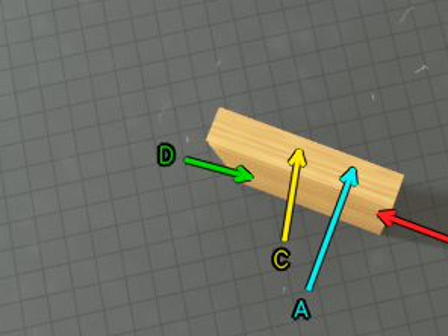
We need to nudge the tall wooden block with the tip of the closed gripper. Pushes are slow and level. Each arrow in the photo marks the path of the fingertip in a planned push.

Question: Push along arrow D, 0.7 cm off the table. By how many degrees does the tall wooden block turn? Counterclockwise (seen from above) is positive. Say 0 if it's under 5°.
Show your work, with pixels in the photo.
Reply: The push goes from (186, 160) to (249, 177).
In the photo, it goes mostly right.
The center of mass is at (309, 178). Projected to the push's height, it's at (313, 193).
The push's line passes through the center of mass.
Pushing right, through the center of mass, slides it with almost no turn.
Answer: 0
